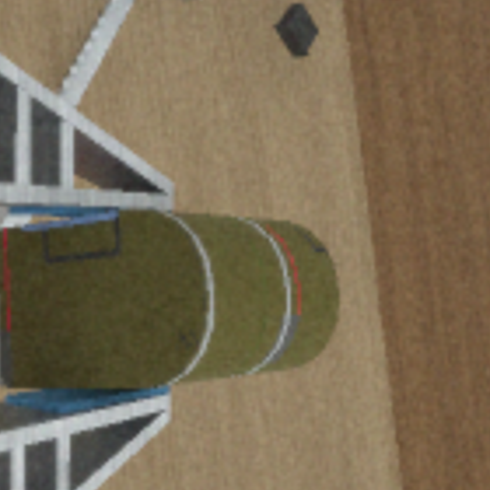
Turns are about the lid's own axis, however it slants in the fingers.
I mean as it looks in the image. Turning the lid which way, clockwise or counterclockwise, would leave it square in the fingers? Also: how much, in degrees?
Clockwise, 6 degrees
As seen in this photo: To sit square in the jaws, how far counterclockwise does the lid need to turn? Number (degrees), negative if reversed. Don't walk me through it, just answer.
-6
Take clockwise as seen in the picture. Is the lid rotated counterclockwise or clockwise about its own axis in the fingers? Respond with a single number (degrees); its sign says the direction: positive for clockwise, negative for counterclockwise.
-6
